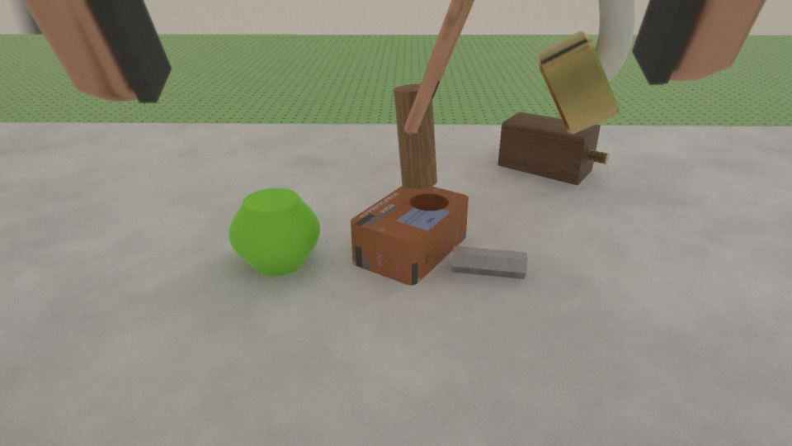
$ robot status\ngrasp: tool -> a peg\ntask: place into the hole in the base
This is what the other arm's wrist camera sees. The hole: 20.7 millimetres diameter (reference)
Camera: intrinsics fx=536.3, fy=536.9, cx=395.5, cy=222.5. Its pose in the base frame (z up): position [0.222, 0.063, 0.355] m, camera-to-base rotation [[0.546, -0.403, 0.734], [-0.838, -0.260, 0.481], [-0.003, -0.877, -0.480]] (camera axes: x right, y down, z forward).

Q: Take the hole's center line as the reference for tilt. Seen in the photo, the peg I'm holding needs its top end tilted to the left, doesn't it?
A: No

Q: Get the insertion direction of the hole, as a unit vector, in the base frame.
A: [0.00, 0.00, -1.00]

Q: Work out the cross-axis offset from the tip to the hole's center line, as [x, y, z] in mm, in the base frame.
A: [0.1, -6.1, 0.0]

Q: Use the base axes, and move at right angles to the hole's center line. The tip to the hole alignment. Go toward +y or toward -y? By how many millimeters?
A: 6 mm -y

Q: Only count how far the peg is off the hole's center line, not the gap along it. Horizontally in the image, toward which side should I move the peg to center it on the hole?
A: The right.

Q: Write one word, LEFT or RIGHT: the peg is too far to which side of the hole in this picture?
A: LEFT

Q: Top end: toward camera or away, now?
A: away

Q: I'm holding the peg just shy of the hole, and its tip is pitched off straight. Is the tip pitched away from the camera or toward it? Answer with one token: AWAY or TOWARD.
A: TOWARD

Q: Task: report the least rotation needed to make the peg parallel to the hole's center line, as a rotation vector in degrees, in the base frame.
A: [6, -1, 0]
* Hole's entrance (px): (429, 202)
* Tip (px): (419, 182)
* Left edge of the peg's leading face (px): (401, 183)
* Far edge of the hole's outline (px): (429, 193)
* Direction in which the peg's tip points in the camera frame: [0.09, 0.91, 0.42]
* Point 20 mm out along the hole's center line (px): (430, 166)
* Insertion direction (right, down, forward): [0.00, 0.88, 0.48]
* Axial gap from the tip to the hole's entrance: 10 mm
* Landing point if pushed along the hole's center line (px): (419, 199)
